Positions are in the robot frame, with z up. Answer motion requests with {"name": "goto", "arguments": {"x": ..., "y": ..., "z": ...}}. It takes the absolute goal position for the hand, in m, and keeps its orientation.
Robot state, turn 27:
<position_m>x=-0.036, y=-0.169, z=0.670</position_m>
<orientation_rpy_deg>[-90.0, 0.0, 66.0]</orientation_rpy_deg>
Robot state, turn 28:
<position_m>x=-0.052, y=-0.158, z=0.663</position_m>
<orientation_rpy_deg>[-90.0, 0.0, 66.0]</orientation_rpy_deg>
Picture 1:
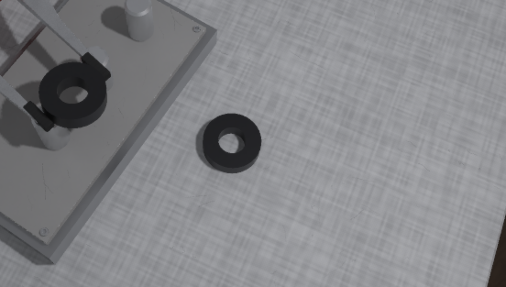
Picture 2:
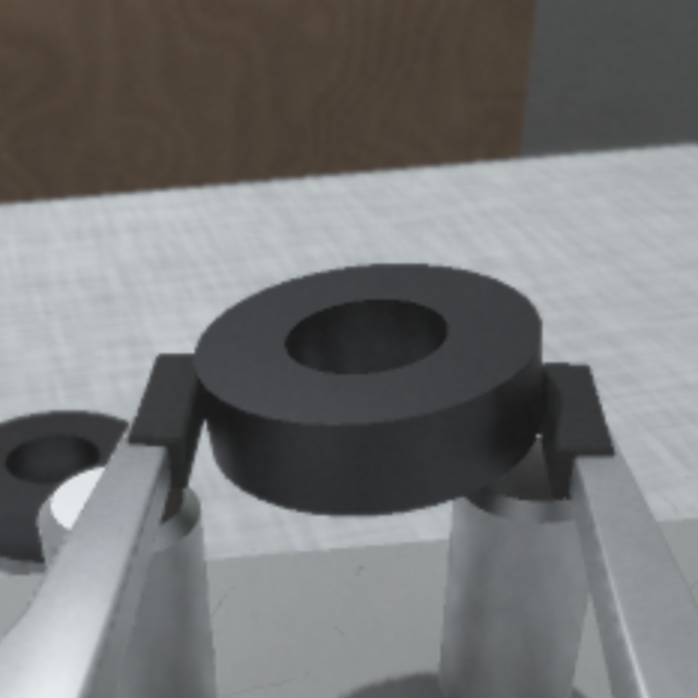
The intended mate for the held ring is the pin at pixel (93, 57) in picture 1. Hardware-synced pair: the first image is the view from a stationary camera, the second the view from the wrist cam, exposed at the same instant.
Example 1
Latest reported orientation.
[-90.0, 0.0, 66.0]
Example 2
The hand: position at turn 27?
x=-0.036, y=-0.169, z=0.670
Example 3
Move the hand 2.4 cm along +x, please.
{"name": "goto", "arguments": {"x": -0.028, "y": -0.158, "z": 0.663}}
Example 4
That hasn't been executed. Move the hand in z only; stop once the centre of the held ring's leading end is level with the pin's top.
{"name": "goto", "arguments": {"x": -0.052, "y": -0.158, "z": 0.660}}
